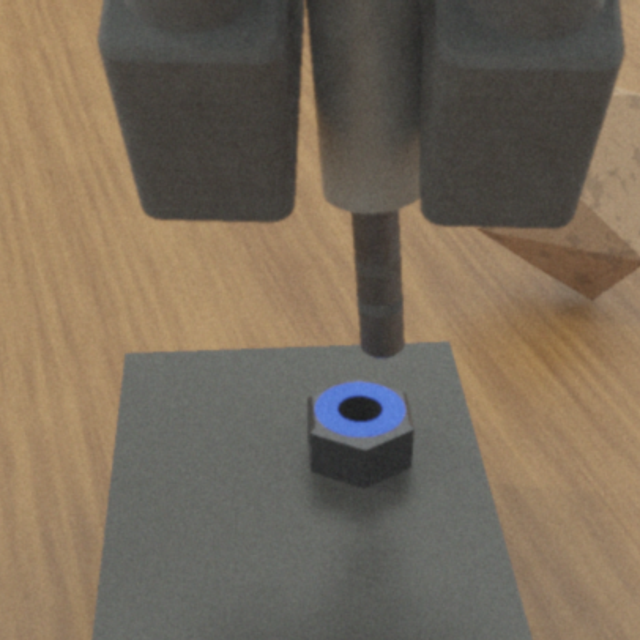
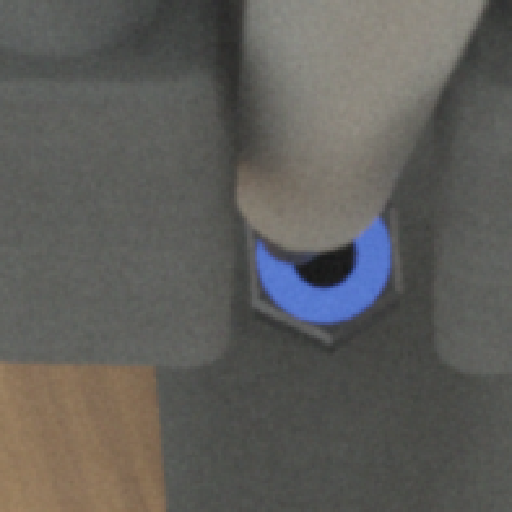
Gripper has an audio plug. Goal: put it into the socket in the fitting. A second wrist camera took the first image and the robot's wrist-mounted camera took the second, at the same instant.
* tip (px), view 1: [382, 349]
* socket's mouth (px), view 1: [360, 409]
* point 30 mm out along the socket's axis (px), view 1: [369, 45]
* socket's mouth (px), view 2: [324, 255]
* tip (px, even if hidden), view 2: [291, 233]
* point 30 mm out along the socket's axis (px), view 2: [323, 116]
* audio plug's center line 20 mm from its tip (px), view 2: [321, 133]
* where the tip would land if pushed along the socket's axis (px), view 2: [293, 254]
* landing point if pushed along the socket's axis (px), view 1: [380, 409]
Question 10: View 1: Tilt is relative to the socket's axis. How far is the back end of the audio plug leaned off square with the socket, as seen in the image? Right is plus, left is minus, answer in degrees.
-4.5°
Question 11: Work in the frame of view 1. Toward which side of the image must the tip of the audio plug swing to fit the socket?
Left
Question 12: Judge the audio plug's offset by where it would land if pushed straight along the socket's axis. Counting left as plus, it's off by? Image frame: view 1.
-1.7 mm
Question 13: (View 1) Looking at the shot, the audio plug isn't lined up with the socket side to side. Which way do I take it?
Left
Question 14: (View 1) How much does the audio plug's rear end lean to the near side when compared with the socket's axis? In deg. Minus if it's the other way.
0.9
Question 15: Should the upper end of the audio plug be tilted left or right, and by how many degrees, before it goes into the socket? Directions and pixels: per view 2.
Left, 4.5 degrees
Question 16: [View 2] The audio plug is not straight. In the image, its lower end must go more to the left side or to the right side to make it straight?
right
